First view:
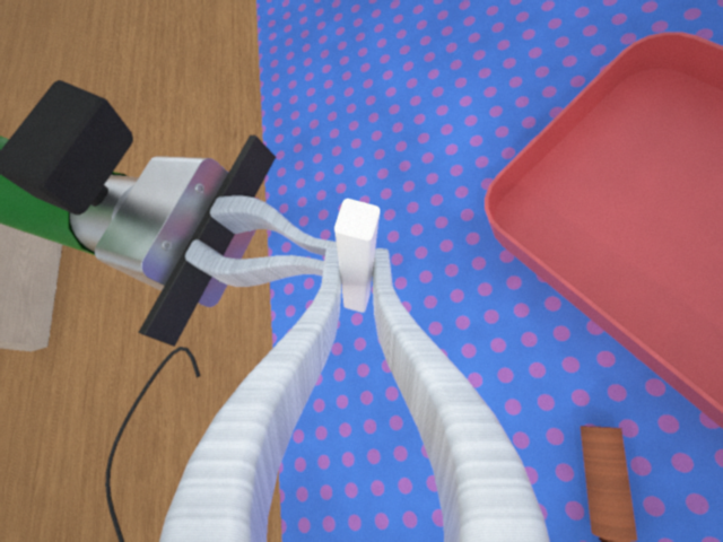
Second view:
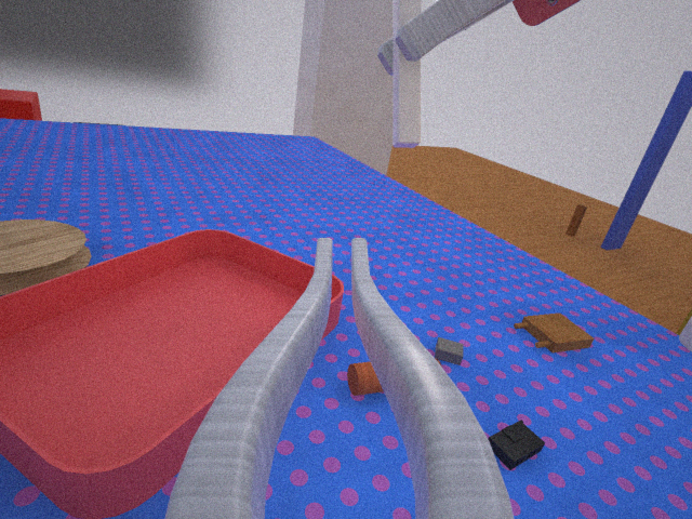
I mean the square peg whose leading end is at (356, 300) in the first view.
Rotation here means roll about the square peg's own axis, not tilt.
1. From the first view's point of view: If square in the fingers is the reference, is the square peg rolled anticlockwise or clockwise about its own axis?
Clockwise

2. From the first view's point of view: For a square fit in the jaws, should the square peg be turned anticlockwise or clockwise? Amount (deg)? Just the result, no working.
Anticlockwise, 16°

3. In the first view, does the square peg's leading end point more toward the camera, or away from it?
Away
